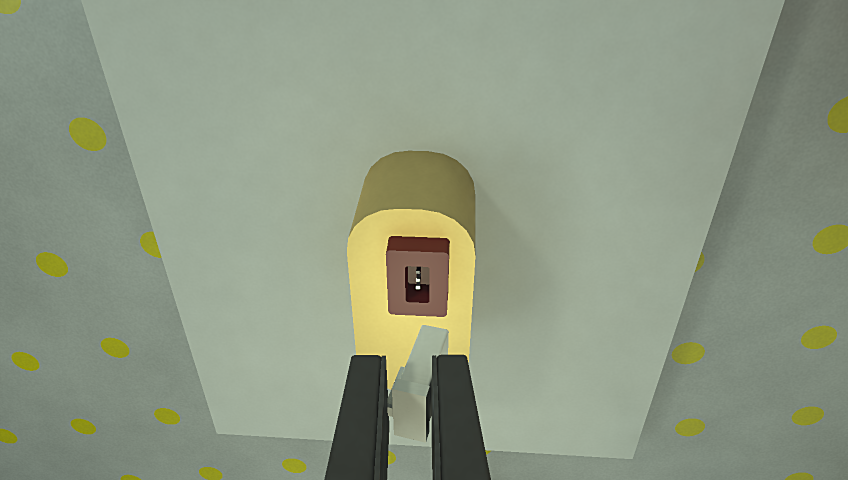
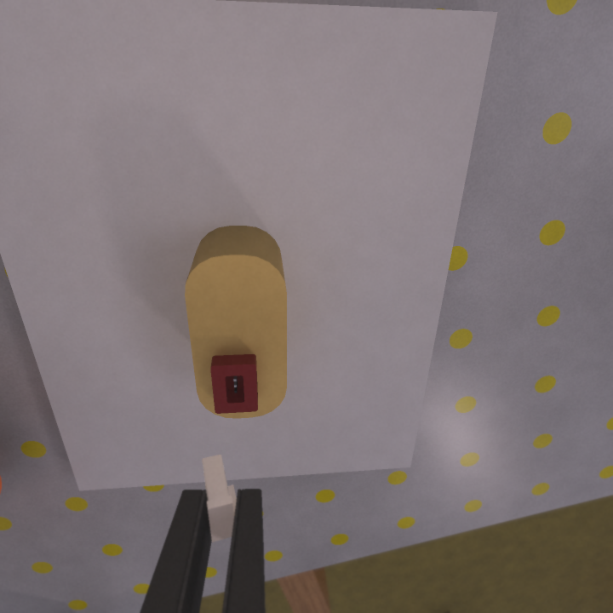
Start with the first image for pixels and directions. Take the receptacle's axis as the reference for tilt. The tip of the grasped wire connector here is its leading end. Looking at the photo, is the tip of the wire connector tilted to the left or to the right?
To the right.
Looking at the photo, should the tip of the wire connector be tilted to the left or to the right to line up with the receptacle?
To the left.
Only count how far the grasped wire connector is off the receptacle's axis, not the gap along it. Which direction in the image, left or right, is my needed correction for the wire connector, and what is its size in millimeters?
Left, 4.2 mm
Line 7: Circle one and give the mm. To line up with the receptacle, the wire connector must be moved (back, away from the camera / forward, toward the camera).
Back, away from the camera, 6.1 mm
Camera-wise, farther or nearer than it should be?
Nearer
